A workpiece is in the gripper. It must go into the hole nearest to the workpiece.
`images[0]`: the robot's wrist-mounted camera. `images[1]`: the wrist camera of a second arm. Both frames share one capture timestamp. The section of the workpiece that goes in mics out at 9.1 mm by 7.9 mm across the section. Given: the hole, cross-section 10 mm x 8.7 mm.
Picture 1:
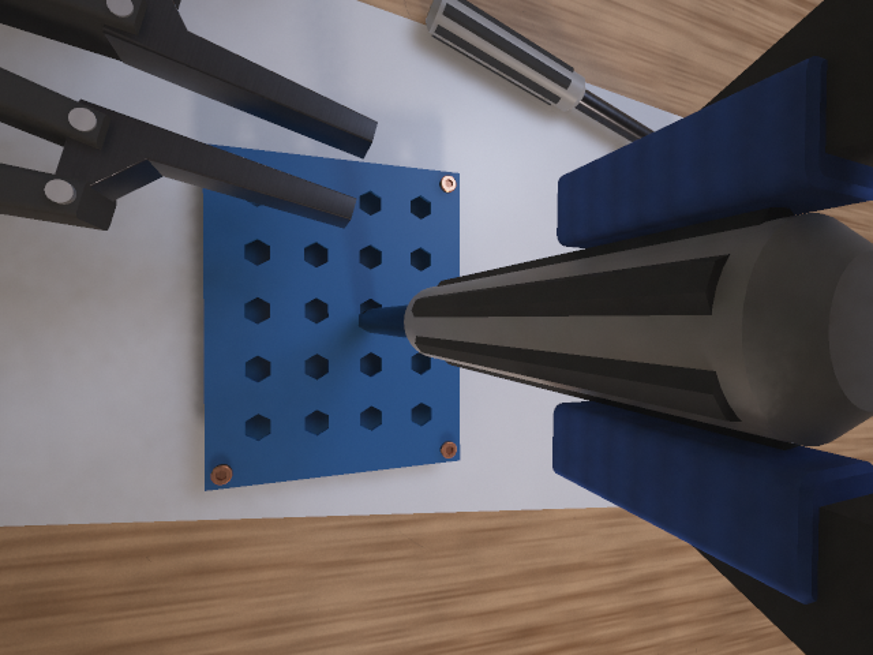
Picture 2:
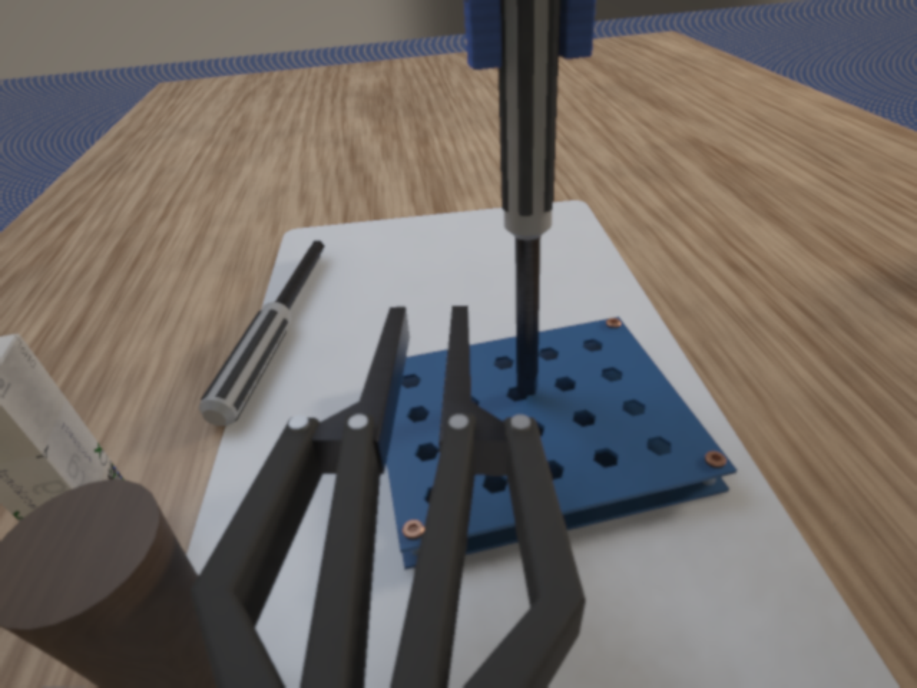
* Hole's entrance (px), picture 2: [517, 393]
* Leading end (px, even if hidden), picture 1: [368, 320]
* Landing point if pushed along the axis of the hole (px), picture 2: [527, 394]
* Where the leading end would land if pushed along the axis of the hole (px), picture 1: [367, 320]
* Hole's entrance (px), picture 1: [370, 310]

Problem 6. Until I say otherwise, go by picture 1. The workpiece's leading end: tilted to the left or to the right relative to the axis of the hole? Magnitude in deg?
Left, 3°

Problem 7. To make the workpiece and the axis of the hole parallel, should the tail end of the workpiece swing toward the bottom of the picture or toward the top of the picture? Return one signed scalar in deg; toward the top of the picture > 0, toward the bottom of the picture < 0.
0

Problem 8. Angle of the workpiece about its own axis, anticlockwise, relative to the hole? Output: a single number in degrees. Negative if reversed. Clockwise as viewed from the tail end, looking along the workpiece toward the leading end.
-1

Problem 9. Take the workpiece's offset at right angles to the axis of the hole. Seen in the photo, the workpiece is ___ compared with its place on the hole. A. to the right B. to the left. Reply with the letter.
B

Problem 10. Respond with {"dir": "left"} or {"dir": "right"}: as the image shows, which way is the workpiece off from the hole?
{"dir": "left"}
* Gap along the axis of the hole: 2 mm

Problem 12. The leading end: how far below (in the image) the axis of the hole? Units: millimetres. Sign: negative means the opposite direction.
+4
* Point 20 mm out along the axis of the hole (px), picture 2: [517, 357]
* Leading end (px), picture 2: [527, 390]
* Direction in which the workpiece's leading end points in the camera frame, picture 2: [0.07, 0.79, 0.60]
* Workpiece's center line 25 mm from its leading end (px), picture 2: [527, 342]
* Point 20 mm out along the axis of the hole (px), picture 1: [380, 310]

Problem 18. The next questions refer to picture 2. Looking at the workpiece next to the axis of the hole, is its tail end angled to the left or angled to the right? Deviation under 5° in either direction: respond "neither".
neither

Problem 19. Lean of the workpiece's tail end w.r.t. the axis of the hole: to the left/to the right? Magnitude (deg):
Left, 1°
